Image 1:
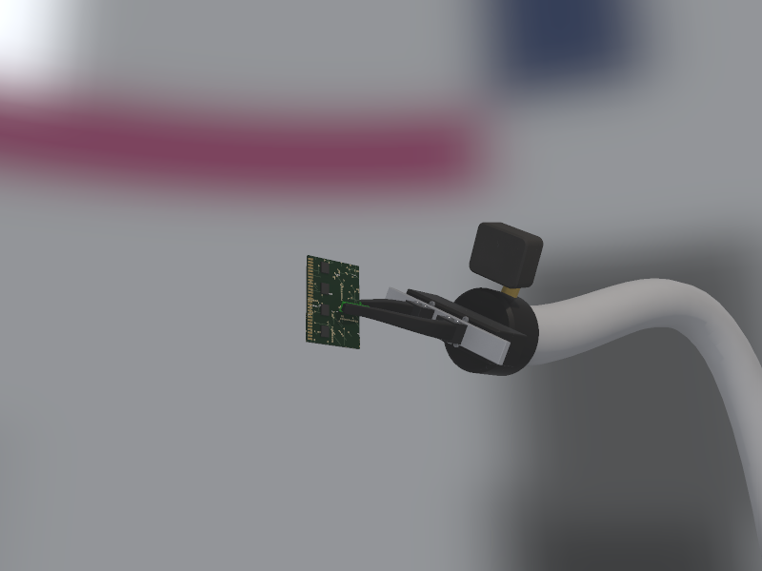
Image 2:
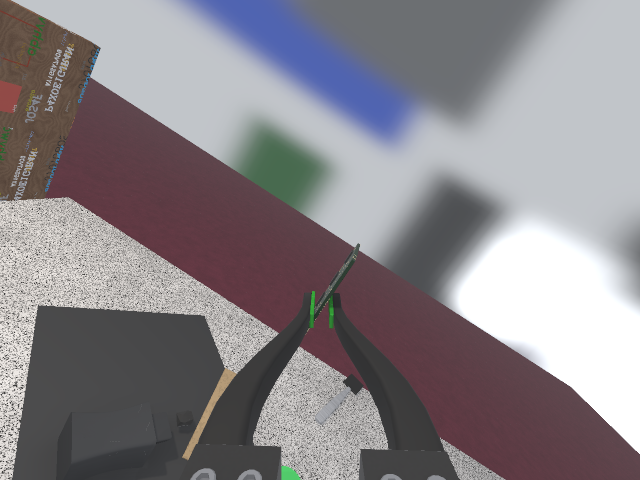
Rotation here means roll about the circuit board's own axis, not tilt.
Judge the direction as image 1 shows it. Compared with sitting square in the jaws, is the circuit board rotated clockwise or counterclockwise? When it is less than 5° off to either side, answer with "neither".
Counterclockwise

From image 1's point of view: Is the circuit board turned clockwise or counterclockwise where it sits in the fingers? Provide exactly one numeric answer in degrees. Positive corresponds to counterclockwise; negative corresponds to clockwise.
30

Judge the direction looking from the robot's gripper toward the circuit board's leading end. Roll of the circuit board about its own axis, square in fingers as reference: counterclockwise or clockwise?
Clockwise

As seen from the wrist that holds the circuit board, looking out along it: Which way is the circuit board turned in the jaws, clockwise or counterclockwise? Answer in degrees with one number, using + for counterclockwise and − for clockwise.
-30

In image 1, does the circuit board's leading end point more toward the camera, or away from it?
Toward
